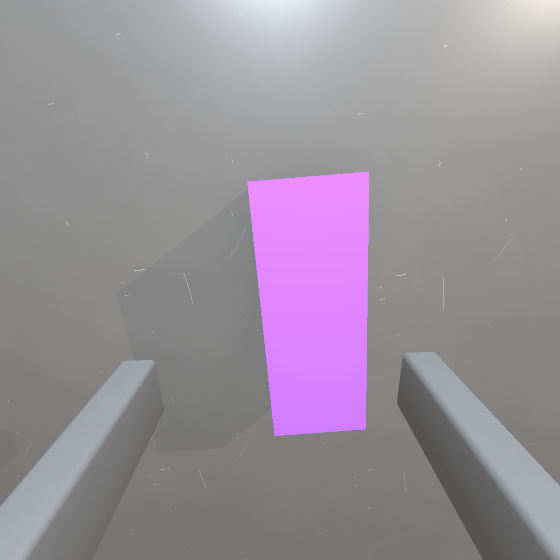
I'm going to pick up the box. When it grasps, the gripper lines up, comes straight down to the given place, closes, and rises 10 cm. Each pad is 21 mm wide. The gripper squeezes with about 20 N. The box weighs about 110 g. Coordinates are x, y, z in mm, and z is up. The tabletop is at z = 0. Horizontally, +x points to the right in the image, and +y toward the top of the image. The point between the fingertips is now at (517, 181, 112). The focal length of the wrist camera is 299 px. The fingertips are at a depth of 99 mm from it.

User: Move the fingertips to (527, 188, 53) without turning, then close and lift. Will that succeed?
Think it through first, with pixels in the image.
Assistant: Open fingertips: (220, 299) and (373, 295)
Their height above the table: 53 mm
Way in: clear.
The fingers overlap it by 17 mm from their tips.
Width at the pads: 48 mm
Once gripped, the pads press on it head-on.
Weight: about 110 g
Center of mass: (307, 295), 7 mm horizontally from the middle of where it's gripped
The pads can hold that.
Answer: Yes

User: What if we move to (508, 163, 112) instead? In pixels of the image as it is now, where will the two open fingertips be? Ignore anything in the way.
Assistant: (141, 427) and (365, 420)

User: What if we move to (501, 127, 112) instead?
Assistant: (137, 503) and (339, 496)
